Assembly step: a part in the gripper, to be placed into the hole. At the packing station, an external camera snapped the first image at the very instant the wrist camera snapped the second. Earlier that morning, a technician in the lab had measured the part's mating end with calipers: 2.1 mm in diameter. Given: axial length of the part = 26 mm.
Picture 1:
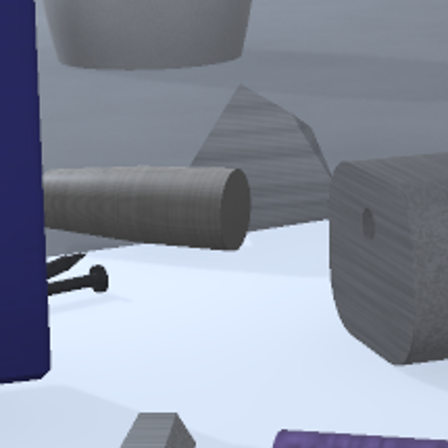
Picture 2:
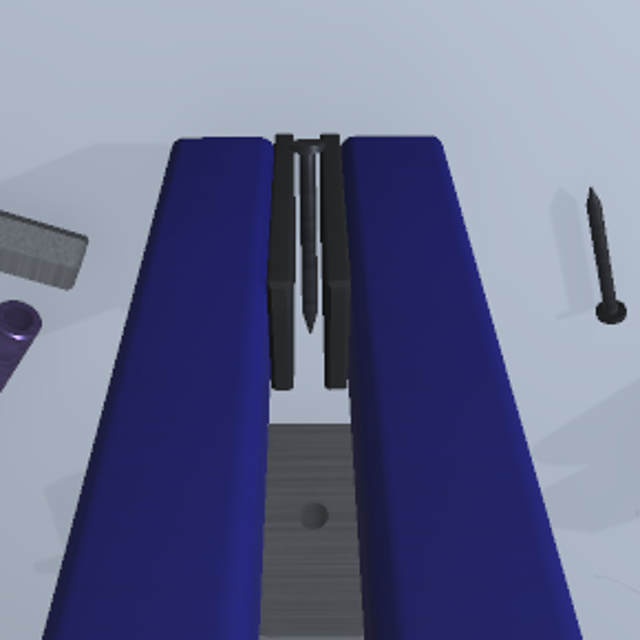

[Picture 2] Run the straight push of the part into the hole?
Not yet. Swing the part's rear end 19° closer to the camera, pivoting on its tip. Then push it straight in.
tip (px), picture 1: [86, 253]
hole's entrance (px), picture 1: [368, 224]
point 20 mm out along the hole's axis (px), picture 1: [237, 238]
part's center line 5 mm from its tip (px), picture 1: [53, 268]
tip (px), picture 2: [310, 333]
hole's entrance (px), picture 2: [313, 515]
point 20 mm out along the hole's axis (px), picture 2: [313, 437]
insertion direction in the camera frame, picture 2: [0.01, 0.82, 0.57]
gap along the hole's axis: 41.8 mm
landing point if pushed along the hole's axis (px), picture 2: [311, 516]
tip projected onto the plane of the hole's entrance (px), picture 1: [369, 223]

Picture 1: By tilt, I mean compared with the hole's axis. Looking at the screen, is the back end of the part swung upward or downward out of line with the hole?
downward

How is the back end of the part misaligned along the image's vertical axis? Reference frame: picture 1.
Tilted down
